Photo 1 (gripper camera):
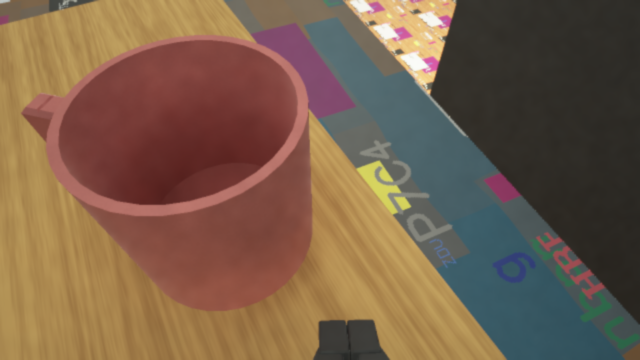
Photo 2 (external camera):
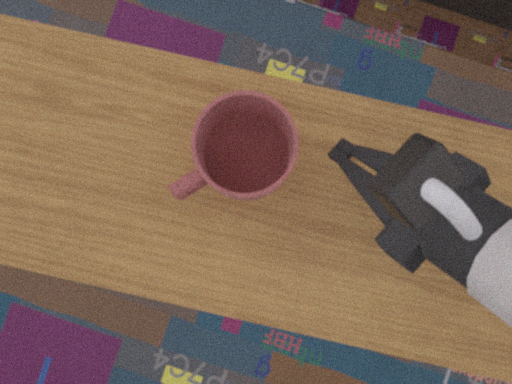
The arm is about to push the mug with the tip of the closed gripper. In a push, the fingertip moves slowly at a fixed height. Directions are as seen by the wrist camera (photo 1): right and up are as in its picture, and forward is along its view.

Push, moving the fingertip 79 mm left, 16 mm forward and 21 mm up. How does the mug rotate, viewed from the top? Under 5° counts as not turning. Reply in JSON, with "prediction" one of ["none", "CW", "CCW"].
{"prediction": "CW"}

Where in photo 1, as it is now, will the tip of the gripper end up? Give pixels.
(151, 261)
